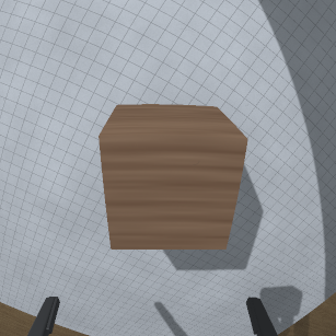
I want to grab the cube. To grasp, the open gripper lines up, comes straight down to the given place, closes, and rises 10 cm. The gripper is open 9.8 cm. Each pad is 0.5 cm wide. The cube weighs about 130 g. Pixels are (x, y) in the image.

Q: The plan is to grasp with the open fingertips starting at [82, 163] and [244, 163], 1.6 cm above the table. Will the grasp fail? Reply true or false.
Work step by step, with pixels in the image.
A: Way in: clear.
The fingers overlap it by 4.4 cm from their tips.
Width at the pads: 6.0 cm
Once gripped, the pads press on it head-on.
Weight: about 130 g
Center of mass: [168, 170], 0.1 cm horizontally from the middle of where it's gripped
The pads can hold that.
Answer: false
